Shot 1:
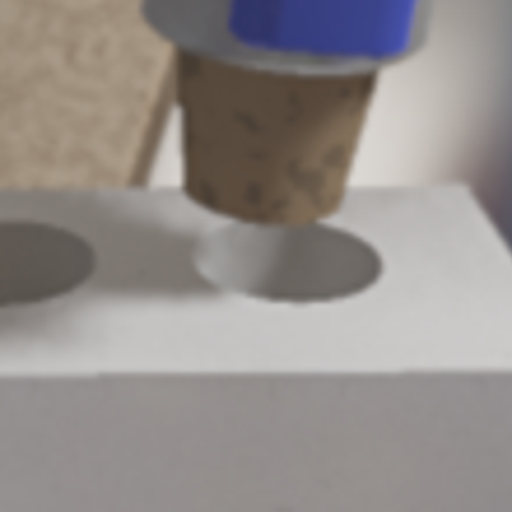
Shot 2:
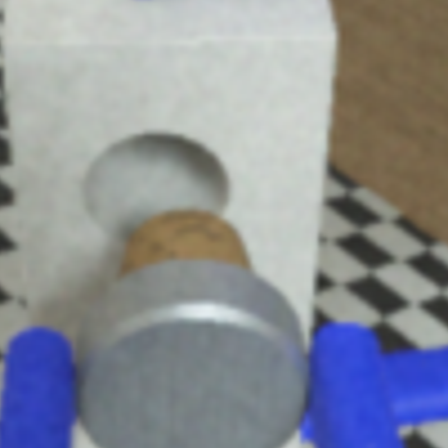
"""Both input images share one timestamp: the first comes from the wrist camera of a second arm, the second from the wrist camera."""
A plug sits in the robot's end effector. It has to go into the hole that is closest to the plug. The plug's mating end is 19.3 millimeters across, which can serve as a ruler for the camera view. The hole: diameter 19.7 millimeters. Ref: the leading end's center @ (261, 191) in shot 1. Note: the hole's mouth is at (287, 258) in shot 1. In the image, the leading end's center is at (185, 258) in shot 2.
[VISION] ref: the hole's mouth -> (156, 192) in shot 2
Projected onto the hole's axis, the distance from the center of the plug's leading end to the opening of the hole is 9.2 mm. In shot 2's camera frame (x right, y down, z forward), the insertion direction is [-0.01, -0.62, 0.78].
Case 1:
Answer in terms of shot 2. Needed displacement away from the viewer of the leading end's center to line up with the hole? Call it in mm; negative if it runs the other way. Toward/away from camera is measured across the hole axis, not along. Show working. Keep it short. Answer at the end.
Shot 2: leading end at (185, 258), hole at (156, 192)
Shot 1: leading end at (261, 191), hole at (287, 258)
Let g be the gap along the axis, d the offset away from shot 2's camera, and s the offset to the right in shot 2
s ≈ 3.4 mm
In shot 2 it looks 8.6 mm out along the axis: 0.62 g + 0.78 d - 0.01 s = 8.6
In shot 1 it looks 6.4 mm out along the axis: 0.89 g - 0.09 d - 0.44 s = 6.4
Solving: g = 9.2 mm, d = 3.7 mm
Answer: -3.7

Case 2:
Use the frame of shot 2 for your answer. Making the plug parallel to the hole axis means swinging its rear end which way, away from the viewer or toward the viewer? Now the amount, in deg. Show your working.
If it were straight, the plug would be seen about 41° from end-on
It's seen about 38° from end-on
Its rear end leans 41 - 38 = 3° toward the viewer, so its leading end points away from the viewer
Answer: 3° away

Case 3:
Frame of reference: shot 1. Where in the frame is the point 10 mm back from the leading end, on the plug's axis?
(272, 97)

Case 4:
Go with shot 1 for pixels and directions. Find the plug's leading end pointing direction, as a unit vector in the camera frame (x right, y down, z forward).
[-0.06, 0.92, 0.38]

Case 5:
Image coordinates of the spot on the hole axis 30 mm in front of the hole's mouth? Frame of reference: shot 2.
(161, 354)

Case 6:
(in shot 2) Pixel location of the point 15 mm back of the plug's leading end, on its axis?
(189, 334)

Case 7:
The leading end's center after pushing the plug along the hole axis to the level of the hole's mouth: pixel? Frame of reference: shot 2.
(183, 213)

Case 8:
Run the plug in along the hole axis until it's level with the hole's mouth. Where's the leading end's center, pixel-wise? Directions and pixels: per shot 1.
(257, 274)

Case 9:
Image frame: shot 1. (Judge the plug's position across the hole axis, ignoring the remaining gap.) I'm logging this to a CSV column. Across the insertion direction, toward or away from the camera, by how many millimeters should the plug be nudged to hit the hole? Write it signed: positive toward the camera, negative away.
-4.1

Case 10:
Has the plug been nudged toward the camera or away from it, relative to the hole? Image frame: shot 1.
Toward it

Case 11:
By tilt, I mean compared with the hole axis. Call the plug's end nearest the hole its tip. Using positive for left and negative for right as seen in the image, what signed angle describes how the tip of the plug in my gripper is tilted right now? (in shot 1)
4°

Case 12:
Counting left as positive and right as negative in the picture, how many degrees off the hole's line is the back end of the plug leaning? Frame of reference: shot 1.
-4°
